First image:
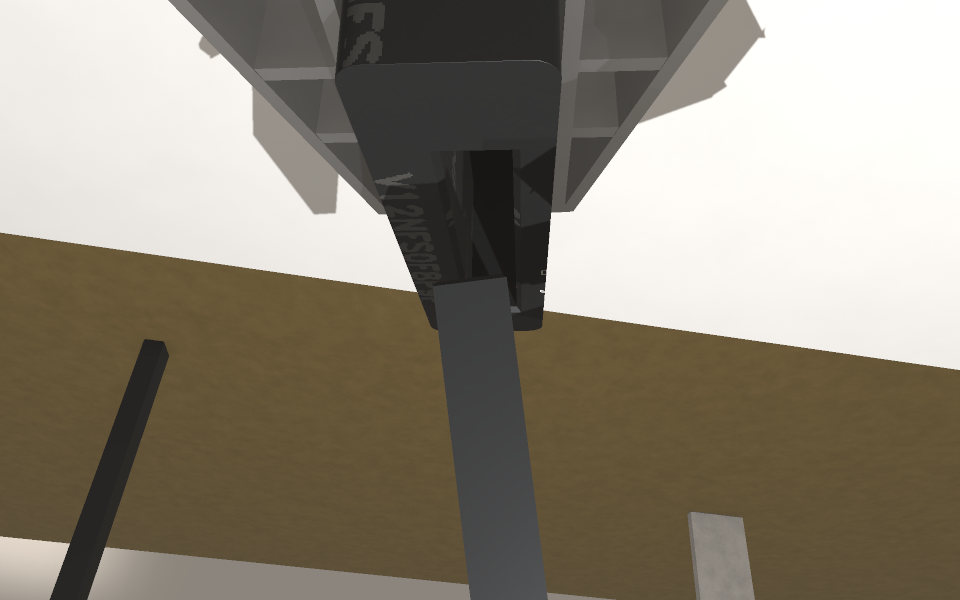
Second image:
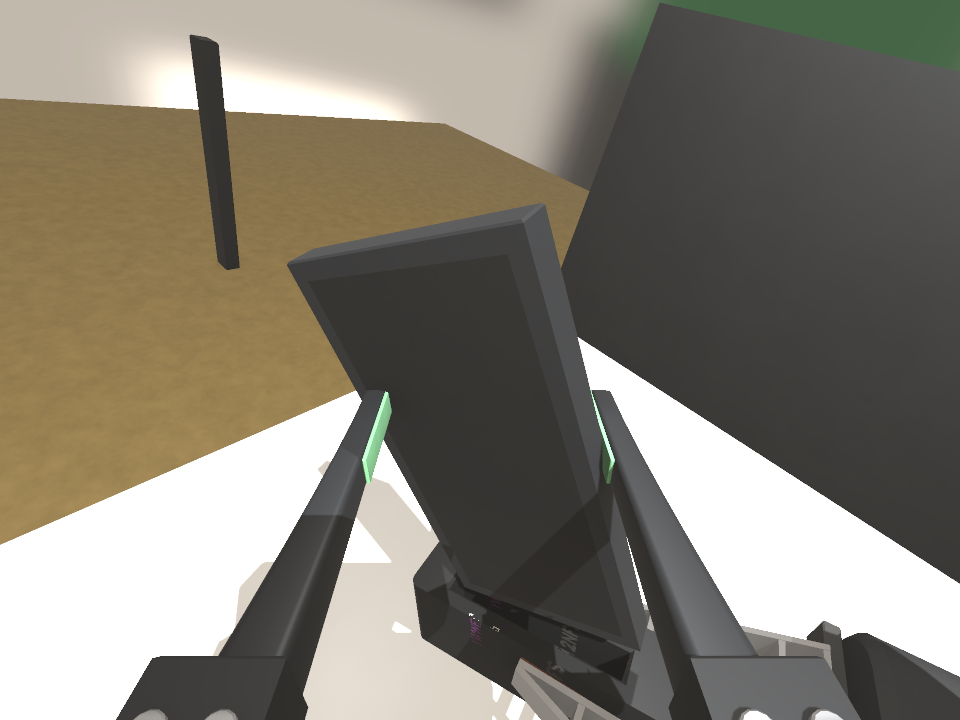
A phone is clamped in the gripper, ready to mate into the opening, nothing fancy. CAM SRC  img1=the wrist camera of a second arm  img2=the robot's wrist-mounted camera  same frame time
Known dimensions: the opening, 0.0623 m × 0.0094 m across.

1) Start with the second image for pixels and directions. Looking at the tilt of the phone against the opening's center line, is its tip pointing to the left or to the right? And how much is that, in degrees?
right, 17.5°
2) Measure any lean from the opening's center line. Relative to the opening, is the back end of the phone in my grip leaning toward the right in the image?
No
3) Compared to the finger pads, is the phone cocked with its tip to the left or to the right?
right
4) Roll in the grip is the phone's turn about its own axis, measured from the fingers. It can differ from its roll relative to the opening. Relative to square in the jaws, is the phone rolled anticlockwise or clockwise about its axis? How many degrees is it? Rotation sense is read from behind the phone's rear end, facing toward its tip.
clockwise, 29.3°
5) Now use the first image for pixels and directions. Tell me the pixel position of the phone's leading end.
[478, 295]
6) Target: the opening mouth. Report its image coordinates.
[486, 251]
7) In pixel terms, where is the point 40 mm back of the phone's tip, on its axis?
[510, 551]
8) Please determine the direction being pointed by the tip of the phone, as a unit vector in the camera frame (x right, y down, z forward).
[-0.12, -0.99, 0.07]
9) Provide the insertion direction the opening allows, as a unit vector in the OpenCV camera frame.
[0.02, -0.94, 0.34]
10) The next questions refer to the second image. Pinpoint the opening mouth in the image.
[534, 617]
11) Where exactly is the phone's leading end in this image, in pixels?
[547, 603]
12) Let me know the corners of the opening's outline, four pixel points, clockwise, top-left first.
[463, 565], [631, 651], [623, 680], [449, 586]
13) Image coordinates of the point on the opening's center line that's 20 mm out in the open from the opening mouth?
[538, 581]
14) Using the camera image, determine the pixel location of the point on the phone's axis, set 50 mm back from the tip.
[503, 499]
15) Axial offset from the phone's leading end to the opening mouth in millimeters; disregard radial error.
9.0 mm
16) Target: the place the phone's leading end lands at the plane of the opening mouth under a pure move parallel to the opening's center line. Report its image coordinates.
[545, 619]
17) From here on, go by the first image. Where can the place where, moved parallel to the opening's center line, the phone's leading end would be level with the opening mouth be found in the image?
[478, 243]
